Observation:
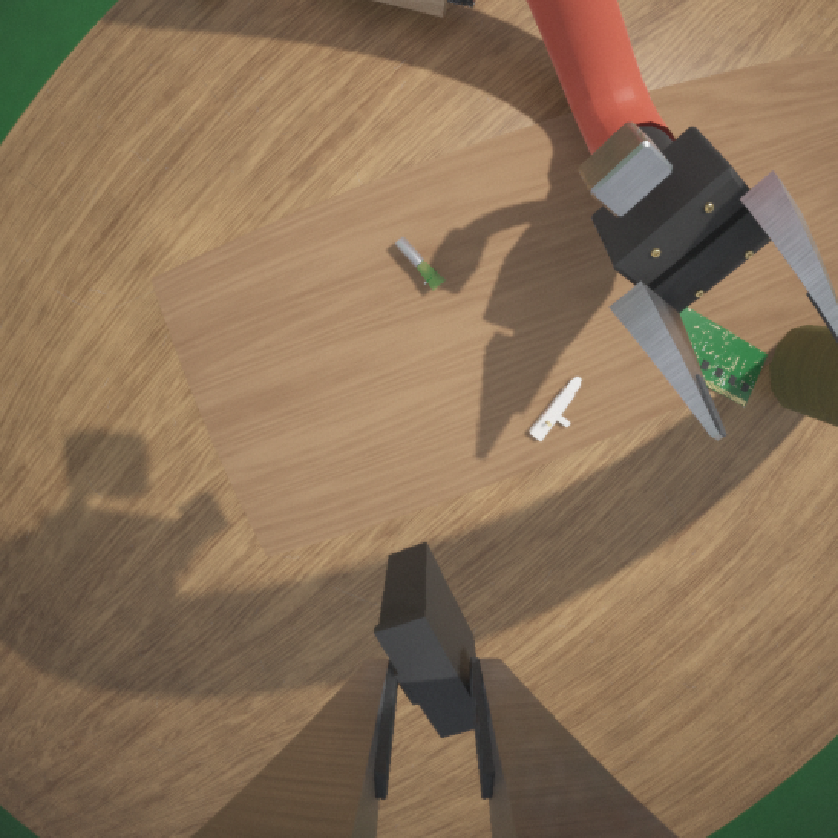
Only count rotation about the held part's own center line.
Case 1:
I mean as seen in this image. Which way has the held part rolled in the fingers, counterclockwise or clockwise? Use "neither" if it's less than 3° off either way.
counterclockwise
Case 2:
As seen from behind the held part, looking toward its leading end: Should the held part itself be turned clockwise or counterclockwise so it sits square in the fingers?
clockwise
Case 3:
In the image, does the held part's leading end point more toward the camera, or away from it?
away
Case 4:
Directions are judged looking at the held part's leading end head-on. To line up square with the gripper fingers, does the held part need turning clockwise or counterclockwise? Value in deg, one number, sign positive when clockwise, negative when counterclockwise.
-23
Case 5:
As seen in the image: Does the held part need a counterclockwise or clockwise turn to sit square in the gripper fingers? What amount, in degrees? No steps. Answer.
23° clockwise
